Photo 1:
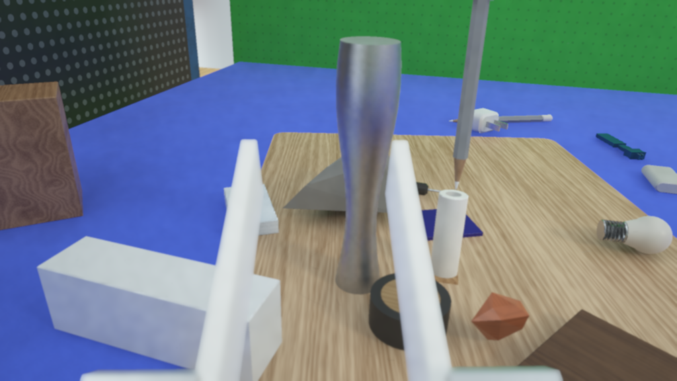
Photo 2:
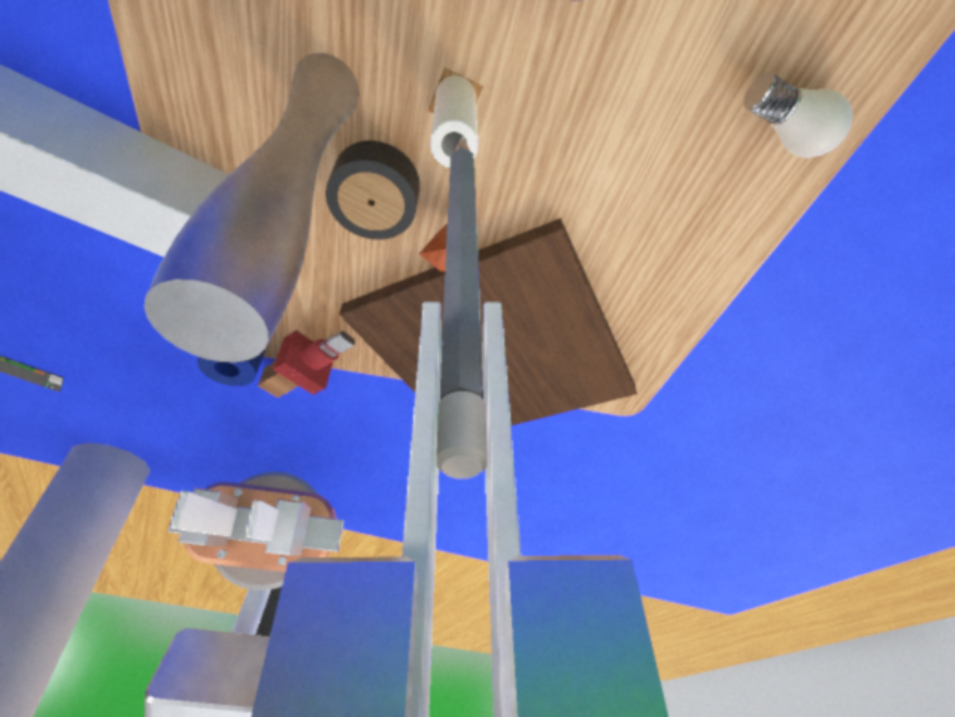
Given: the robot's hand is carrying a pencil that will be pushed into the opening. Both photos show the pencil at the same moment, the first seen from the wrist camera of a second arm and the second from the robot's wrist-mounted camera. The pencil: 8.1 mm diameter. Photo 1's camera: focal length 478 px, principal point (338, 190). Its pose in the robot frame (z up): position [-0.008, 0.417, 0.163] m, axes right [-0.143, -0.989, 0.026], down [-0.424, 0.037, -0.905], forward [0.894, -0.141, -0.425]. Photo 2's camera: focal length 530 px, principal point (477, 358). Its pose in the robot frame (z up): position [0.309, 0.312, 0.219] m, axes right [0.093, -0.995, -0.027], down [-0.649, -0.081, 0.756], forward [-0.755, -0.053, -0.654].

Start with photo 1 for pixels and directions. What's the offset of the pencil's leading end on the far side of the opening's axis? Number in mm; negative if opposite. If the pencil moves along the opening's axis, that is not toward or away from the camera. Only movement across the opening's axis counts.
+4.2

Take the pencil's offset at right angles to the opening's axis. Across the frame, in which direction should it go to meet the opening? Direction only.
left

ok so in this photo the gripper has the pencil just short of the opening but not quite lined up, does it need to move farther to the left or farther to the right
farther to the left
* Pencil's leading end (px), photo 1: (456, 188)
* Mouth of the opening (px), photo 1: (453, 194)
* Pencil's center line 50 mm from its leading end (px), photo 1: (468, 99)
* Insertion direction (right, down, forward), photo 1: [-0.05, 0.94, 0.33]
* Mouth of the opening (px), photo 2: (454, 145)
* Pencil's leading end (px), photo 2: (462, 137)
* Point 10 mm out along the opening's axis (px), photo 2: (454, 157)
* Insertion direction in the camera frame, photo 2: [-0.02, -0.69, 0.73]
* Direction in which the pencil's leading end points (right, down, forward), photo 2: [-0.02, -0.69, 0.73]
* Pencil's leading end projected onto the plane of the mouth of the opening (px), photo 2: (462, 135)
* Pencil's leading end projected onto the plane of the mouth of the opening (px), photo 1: (455, 192)

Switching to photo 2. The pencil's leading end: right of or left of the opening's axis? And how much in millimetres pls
Right, 2.7 mm

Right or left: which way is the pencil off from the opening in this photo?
It's off to the right.
